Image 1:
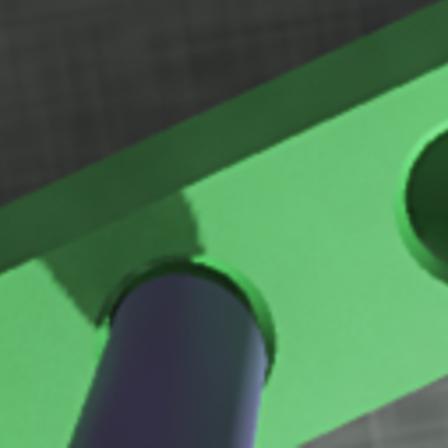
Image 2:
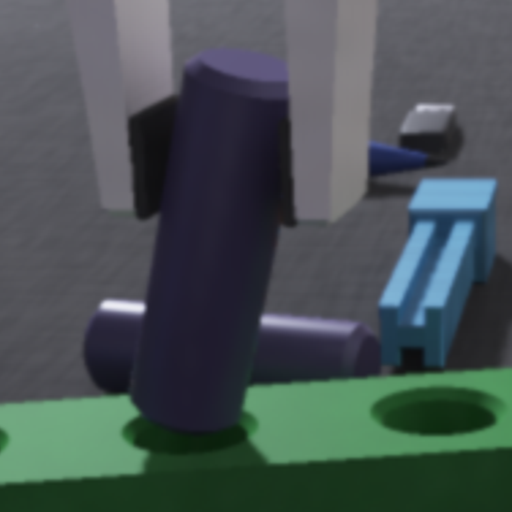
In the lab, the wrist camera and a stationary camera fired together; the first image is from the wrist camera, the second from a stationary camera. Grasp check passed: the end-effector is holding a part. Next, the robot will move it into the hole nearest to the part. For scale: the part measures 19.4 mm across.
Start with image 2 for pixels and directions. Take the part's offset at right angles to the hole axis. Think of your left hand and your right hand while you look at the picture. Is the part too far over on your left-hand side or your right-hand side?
It's too far over on the left-hand side.

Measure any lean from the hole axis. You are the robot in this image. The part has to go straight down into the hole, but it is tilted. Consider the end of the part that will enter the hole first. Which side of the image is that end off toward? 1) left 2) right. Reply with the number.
1

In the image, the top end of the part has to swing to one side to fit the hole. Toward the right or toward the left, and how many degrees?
Toward the left, 13°

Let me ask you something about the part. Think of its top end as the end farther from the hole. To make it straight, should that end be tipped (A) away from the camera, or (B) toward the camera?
A

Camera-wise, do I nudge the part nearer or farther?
farther

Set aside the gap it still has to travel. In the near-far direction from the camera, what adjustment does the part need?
Move it farther from the camera.
